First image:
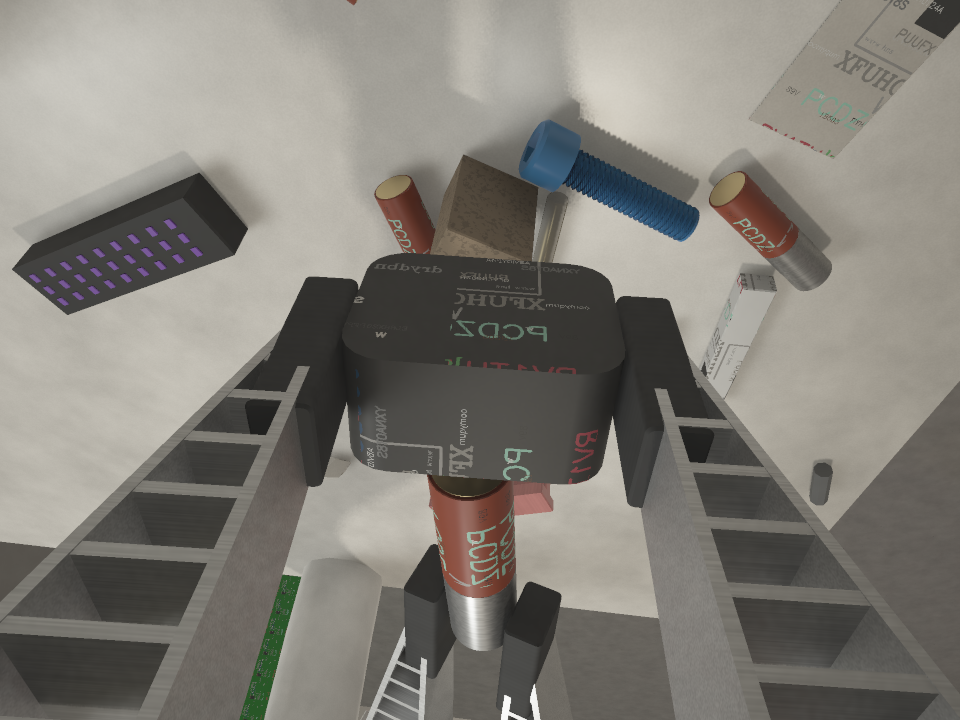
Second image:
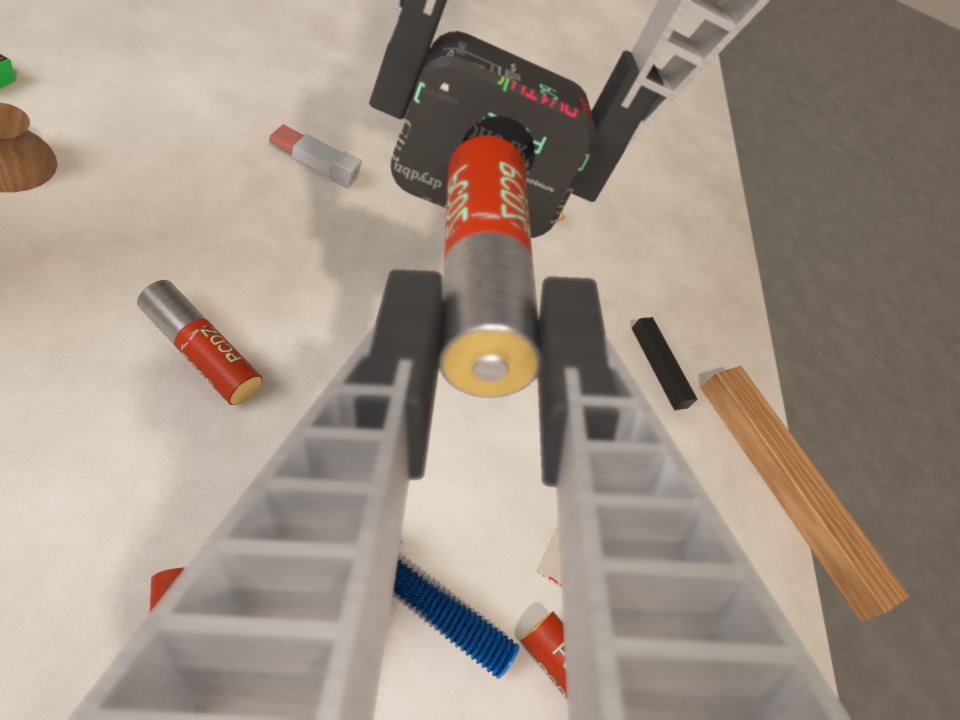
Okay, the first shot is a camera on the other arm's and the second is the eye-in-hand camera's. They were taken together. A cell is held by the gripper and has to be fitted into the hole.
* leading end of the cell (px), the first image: (469, 464)
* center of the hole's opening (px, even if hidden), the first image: (484, 423)
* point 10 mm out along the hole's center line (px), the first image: (481, 460)
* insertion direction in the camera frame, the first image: [0.05, -0.82, -0.58]
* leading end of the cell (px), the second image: (486, 170)
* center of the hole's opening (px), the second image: (497, 153)
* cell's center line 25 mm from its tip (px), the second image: (487, 231)
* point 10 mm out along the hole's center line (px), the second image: (497, 168)
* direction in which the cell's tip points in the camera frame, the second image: [-0.01, -0.72, 0.69]
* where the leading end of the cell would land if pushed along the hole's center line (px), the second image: (487, 151)
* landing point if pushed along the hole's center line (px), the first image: (471, 420)
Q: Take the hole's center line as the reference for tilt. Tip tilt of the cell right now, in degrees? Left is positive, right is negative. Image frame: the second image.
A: +3°
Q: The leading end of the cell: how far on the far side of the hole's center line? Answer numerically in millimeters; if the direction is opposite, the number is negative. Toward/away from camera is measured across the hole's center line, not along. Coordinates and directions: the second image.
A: 0
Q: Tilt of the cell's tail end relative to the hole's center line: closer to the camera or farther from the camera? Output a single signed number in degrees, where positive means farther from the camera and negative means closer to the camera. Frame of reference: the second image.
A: 8
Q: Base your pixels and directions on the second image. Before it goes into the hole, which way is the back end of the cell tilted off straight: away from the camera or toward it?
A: The back end is tilted 8° away from the camera.
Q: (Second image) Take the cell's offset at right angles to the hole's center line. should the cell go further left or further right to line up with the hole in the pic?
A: further right
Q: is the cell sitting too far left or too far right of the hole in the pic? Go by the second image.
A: too far left
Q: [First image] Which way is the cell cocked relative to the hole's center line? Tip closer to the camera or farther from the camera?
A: closer
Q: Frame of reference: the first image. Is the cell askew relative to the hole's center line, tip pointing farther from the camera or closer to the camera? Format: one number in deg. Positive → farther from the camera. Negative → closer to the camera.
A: -6
